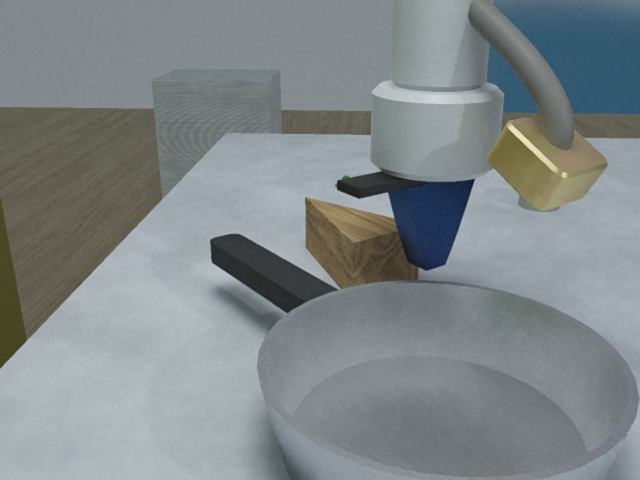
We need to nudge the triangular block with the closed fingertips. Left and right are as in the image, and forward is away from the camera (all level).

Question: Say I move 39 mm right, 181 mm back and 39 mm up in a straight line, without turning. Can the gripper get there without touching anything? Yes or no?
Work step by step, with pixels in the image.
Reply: Path of the gripper's tip: [426, 265] to [636, 378]
Height above the table: 31 mm to 70 mm
After 40 mm, a finger hits the pan at [453, 283].
Answer: No
